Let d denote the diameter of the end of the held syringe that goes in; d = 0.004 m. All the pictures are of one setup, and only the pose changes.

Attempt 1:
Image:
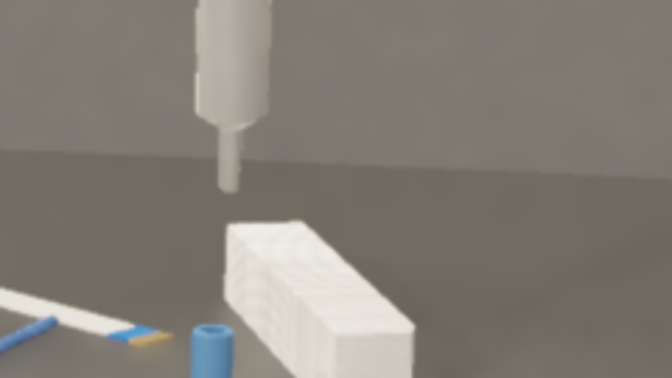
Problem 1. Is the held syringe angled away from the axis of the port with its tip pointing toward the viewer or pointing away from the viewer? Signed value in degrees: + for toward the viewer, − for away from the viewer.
-12

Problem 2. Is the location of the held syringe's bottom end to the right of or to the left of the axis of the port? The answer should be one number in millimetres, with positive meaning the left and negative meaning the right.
-2

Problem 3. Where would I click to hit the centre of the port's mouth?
(213, 329)

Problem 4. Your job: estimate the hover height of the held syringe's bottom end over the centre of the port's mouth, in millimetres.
24

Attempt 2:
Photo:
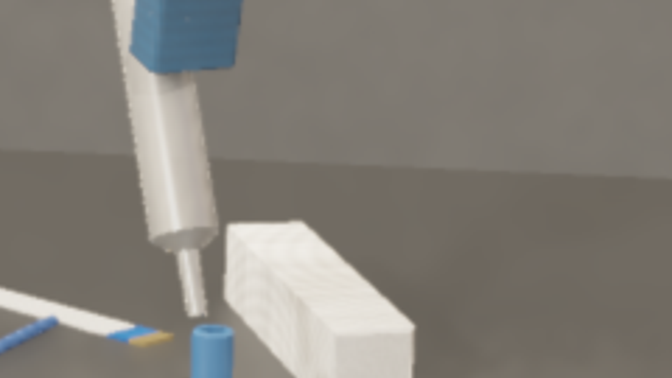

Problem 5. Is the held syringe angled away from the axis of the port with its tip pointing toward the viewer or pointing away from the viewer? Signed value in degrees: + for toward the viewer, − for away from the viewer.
+26

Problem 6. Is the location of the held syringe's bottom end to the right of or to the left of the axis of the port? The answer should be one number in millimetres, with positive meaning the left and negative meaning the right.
+3

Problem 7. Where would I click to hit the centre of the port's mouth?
(213, 329)

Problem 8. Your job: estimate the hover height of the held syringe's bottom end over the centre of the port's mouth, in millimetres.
1

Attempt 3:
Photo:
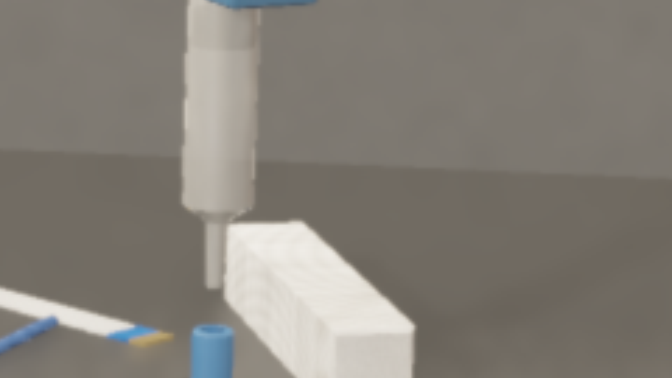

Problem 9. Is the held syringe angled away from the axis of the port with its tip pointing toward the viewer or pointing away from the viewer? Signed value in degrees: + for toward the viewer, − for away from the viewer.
0

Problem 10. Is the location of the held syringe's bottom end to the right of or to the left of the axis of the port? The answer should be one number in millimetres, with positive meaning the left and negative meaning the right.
0

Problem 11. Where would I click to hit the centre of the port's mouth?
(213, 329)

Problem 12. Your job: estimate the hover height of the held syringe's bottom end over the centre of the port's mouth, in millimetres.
8

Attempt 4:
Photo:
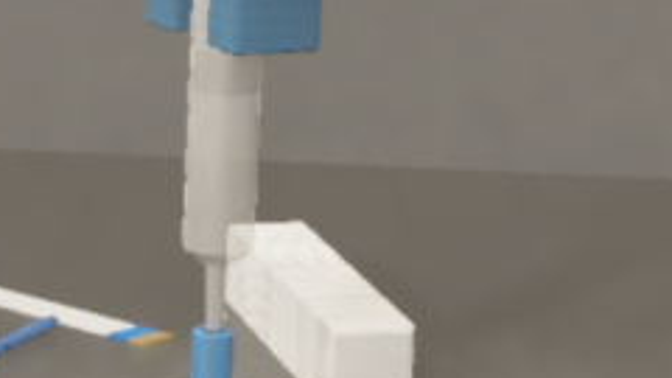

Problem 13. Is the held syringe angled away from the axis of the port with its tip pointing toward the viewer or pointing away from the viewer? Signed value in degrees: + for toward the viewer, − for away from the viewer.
0

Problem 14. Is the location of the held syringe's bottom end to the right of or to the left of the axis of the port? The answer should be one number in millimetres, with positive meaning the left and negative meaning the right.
0

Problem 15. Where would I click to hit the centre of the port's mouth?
(213, 329)

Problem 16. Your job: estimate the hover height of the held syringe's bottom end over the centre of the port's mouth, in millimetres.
0

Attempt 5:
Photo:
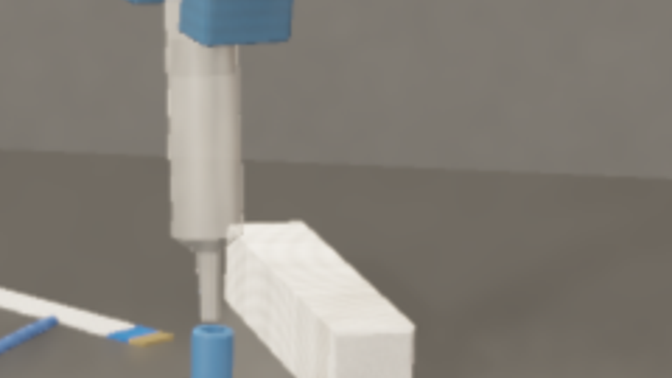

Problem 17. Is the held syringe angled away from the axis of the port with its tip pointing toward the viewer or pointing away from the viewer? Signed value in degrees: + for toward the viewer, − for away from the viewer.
+7

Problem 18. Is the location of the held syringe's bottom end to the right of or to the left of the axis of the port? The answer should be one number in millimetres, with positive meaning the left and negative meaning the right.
+1

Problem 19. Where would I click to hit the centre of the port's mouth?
(213, 329)

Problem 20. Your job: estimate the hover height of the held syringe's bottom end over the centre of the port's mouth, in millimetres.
3

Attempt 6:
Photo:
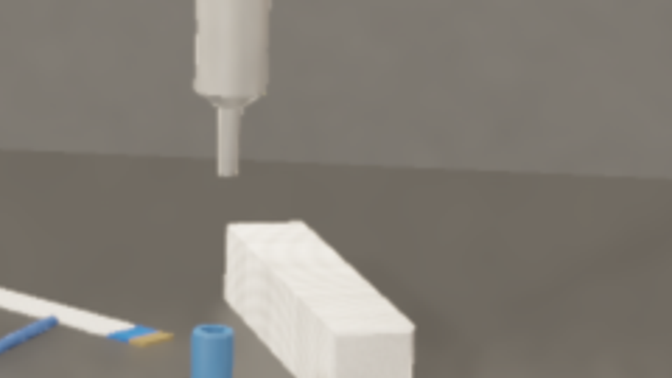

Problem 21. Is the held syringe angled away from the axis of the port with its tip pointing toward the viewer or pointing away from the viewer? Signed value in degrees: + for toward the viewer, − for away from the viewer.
0

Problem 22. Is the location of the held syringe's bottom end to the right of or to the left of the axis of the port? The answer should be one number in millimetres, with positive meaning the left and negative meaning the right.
-2

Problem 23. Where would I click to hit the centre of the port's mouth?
(213, 329)

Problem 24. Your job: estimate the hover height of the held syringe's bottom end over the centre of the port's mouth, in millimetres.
27

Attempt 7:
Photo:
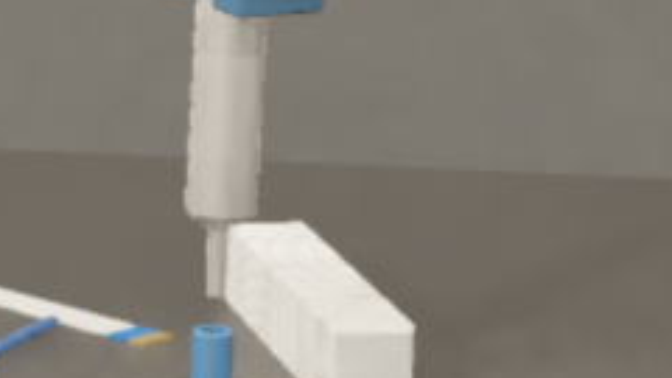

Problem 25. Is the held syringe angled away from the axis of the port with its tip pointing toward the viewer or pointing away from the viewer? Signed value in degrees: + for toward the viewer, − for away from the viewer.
+4

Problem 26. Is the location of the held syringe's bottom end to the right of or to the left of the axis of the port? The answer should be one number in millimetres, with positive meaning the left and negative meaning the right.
0

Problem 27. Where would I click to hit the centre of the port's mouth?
(213, 329)

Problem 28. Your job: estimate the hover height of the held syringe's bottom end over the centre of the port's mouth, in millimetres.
6

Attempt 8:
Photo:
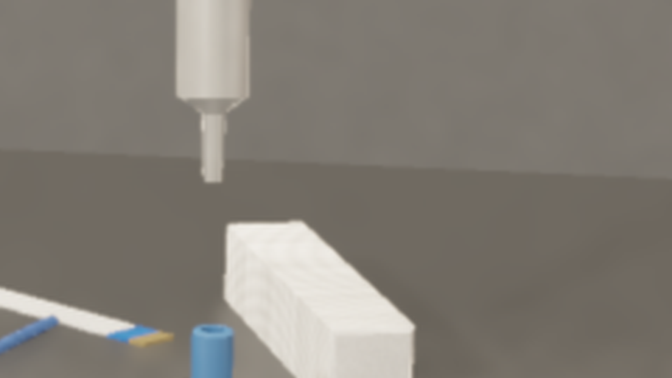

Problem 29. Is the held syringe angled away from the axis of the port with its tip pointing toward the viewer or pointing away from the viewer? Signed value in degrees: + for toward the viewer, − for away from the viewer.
+6

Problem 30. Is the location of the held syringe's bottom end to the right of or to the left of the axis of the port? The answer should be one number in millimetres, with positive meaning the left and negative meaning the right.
+1

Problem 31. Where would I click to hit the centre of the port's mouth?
(213, 329)

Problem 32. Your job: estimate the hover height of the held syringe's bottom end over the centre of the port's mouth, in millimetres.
26
